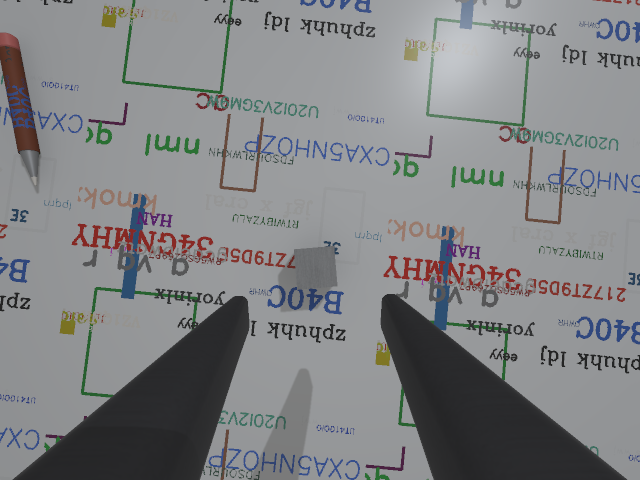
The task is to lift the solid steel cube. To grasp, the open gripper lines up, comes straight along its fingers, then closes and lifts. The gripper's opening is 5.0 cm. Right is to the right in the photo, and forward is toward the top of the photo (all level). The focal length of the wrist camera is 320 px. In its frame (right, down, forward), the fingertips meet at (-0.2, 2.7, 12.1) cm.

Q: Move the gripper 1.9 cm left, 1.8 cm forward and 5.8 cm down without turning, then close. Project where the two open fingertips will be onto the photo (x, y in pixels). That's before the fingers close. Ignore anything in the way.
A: (236, 261) and (325, 260)

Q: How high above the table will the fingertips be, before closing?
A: 0.7 cm

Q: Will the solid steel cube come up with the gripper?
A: No
